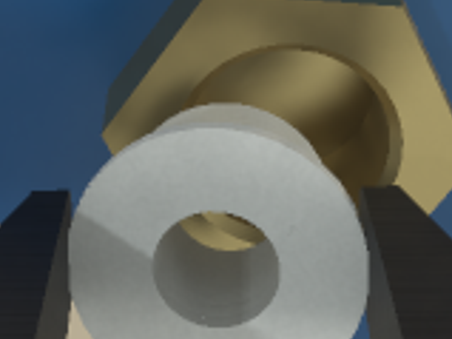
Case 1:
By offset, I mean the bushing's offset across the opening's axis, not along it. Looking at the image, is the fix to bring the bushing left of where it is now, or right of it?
The fix is to bring it right.
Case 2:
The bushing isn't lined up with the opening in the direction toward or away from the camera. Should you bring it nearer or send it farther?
Nearer
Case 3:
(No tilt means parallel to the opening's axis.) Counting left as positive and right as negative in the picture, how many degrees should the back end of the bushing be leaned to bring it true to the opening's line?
-5°
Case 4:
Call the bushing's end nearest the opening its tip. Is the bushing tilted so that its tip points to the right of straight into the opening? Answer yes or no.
yes
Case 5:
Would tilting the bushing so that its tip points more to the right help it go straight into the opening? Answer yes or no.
no
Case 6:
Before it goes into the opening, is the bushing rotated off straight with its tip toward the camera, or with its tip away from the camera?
It's rotated with its tip away from the camera.
